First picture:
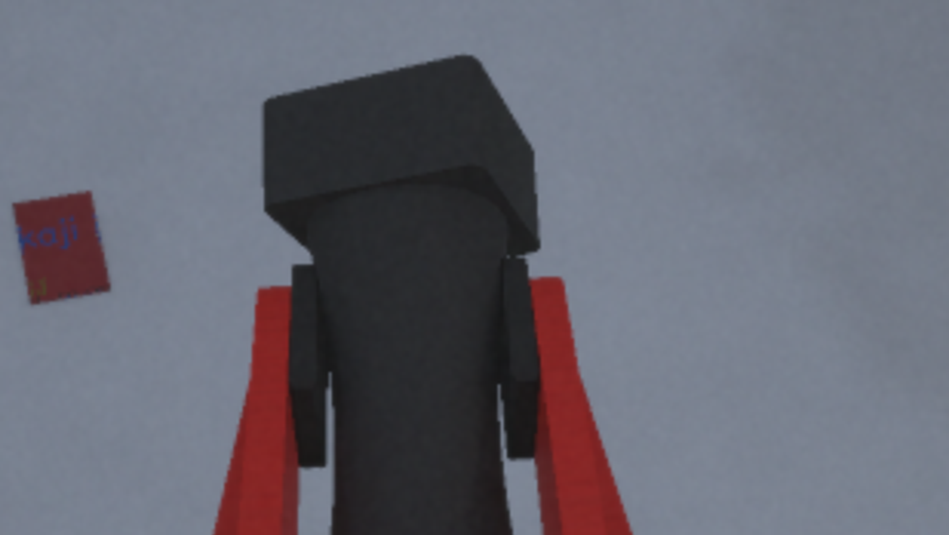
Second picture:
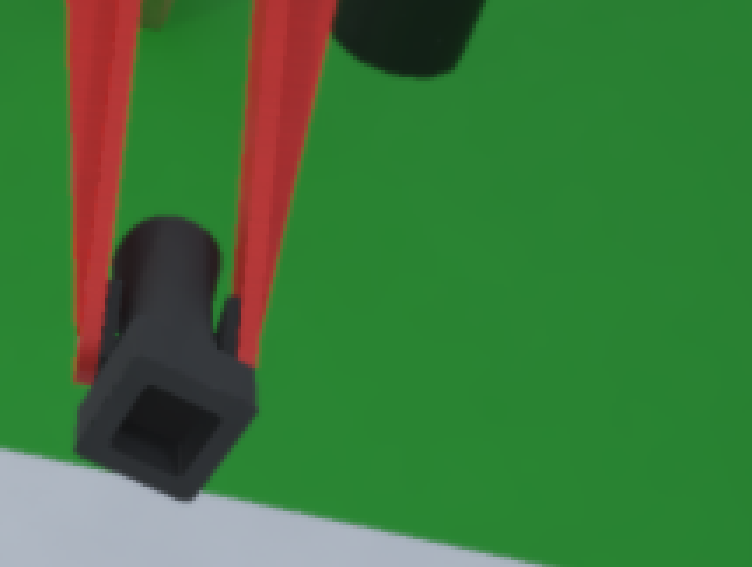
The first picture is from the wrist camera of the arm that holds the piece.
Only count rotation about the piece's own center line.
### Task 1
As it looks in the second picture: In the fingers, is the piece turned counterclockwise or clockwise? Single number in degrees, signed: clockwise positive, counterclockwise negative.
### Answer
+20
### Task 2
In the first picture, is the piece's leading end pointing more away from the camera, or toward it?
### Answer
away
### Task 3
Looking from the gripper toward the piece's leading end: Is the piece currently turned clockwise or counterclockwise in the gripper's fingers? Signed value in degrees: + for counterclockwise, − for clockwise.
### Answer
+20
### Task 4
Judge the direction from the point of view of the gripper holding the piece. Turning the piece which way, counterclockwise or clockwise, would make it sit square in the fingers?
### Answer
clockwise
